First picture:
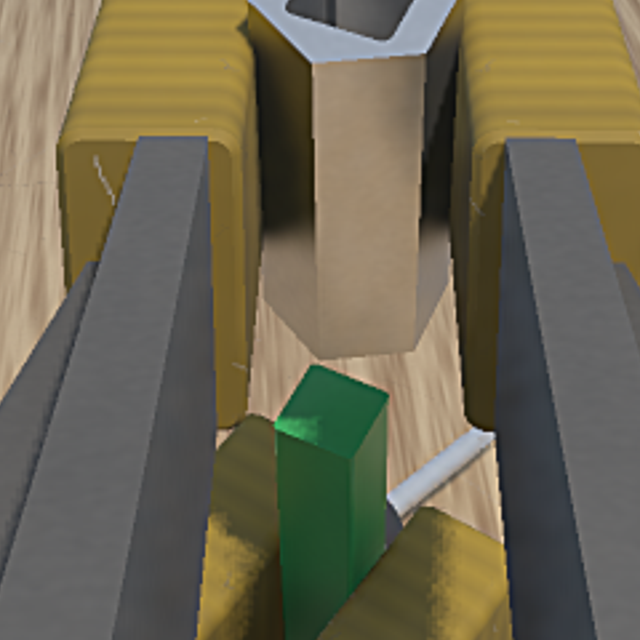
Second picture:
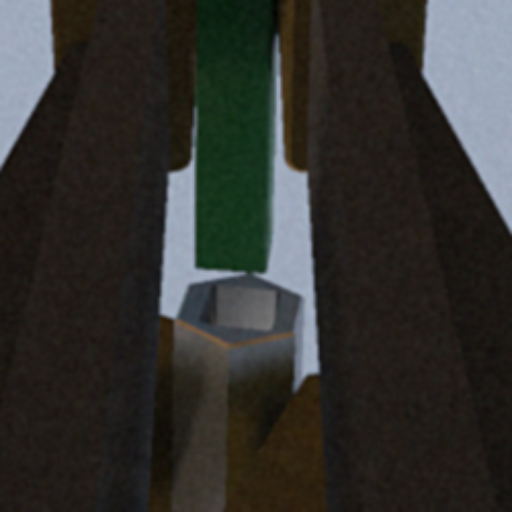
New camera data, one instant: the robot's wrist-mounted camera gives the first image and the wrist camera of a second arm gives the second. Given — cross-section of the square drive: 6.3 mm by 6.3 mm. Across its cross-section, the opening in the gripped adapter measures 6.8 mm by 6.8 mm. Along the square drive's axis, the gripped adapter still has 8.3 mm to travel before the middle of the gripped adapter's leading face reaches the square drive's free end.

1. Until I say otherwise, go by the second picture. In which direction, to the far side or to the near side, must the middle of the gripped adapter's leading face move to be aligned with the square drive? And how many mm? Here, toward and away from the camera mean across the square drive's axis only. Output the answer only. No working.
near side, 4 mm
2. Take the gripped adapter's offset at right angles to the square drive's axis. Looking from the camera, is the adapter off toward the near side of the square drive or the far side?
Far side
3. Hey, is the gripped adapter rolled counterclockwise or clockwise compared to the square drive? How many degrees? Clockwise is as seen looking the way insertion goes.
counterclockwise, 3 degrees
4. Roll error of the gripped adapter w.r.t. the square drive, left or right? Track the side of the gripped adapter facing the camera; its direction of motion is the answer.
left
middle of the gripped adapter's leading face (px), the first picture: (356, 293)
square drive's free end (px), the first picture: (331, 410)
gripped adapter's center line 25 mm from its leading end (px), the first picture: (357, 40)
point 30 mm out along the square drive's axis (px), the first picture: (328, 122)
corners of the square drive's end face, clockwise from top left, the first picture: (312, 361), (391, 393), (352, 460), (271, 426)
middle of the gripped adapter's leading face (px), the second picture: (240, 307)
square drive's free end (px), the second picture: (234, 252)
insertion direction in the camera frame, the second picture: [0.01, -0.94, -0.33]
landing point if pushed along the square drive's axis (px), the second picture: (241, 228)
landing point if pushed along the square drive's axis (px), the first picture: (356, 364)
